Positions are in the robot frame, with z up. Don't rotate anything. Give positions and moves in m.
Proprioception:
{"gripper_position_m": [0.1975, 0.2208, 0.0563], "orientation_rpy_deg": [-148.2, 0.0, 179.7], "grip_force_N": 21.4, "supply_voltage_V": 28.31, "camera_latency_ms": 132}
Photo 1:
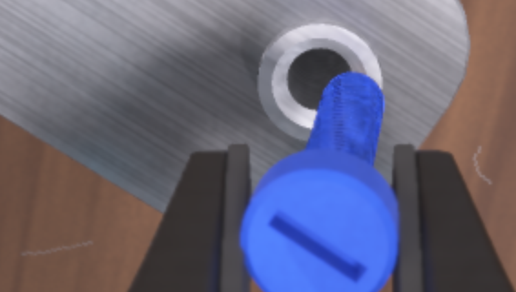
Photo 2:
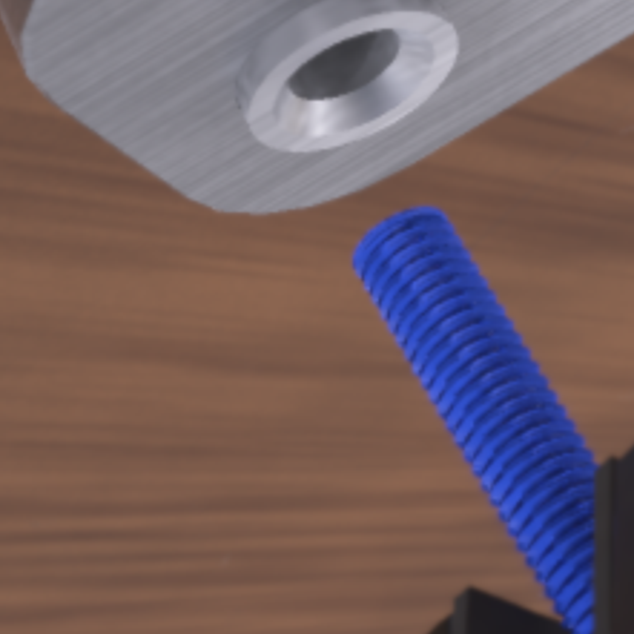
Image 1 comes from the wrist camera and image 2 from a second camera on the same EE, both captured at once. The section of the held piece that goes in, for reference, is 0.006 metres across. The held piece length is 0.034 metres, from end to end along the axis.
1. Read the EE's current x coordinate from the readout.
0.1975
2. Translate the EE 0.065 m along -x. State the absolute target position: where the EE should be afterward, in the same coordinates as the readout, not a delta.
[0.1325, 0.2208, 0.0563]
